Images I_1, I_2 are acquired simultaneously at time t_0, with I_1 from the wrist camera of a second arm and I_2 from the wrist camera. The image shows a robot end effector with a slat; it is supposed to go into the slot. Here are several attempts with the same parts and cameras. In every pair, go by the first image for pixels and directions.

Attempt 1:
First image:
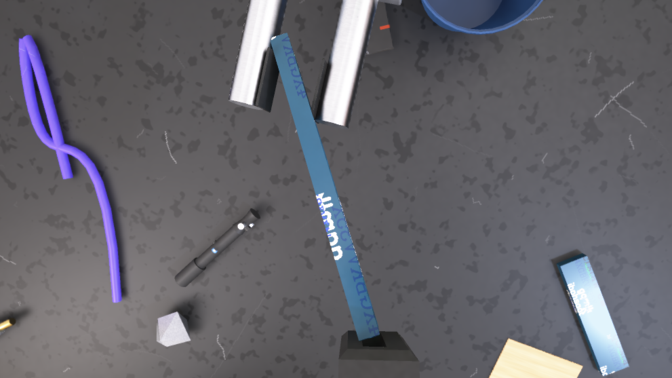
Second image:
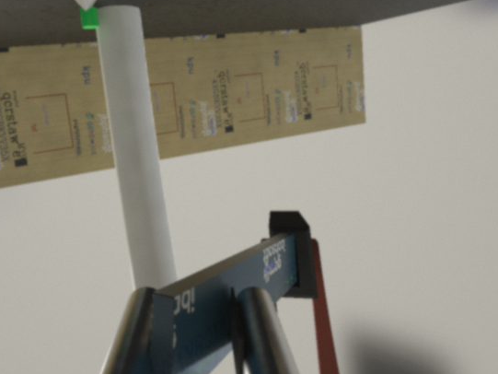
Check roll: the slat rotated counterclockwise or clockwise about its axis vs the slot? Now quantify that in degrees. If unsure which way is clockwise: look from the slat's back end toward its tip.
clockwise, 2°
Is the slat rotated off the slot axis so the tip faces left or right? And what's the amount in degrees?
right, 18°
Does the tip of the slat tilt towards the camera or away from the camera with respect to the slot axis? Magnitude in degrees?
towards, 1°
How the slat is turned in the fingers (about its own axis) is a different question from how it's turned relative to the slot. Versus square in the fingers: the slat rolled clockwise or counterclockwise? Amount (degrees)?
clockwise, 1°
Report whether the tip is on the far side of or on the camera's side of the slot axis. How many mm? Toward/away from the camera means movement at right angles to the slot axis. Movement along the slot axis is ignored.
far side, 3.0 mm

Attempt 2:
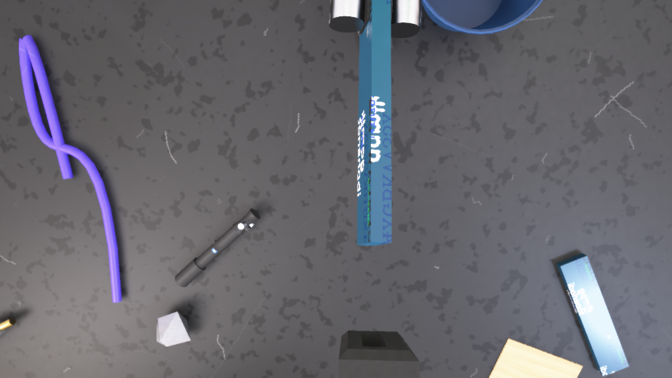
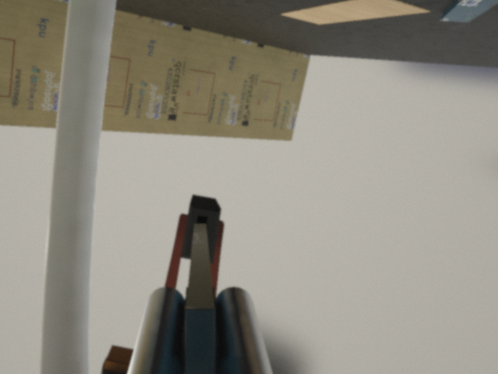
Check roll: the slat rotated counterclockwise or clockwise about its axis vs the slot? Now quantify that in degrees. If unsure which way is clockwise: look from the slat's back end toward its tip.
counterclockwise, 10°
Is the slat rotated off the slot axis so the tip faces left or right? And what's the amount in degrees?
0°
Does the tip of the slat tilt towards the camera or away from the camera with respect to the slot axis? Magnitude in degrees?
0°
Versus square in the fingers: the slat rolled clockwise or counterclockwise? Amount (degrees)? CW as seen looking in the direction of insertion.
0°
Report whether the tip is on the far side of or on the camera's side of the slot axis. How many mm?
0.0 mm

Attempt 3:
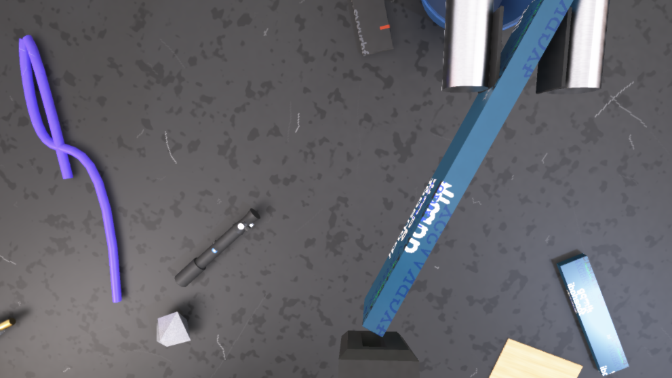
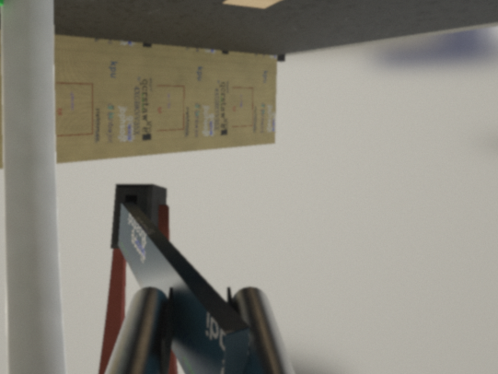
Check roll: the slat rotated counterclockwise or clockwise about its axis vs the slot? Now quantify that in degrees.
0°
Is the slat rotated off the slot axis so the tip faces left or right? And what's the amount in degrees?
left, 28°
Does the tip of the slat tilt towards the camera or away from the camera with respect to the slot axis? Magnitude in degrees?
away, 15°
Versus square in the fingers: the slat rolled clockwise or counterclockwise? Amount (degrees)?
clockwise, 4°
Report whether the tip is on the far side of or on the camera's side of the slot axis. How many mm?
camera's side, 2.9 mm

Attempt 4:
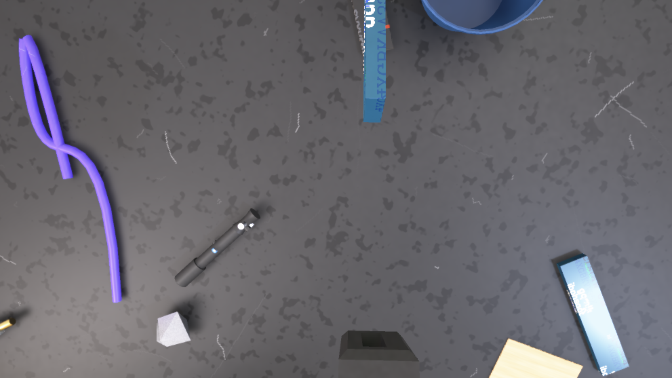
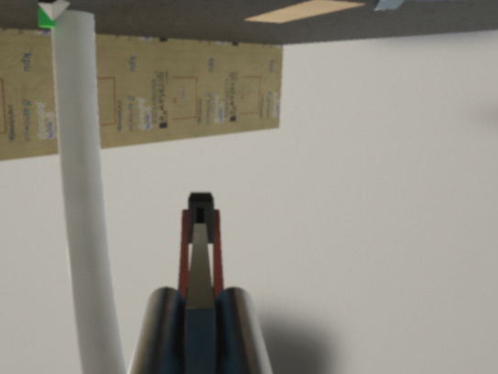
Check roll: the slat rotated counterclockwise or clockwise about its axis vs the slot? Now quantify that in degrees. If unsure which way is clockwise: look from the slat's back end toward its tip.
0°
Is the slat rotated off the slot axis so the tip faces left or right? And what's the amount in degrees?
0°
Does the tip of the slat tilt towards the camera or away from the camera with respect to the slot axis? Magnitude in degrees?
0°
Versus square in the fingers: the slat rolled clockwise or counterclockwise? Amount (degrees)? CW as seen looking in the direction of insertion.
0°
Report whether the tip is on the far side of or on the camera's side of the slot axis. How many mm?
0.0 mm
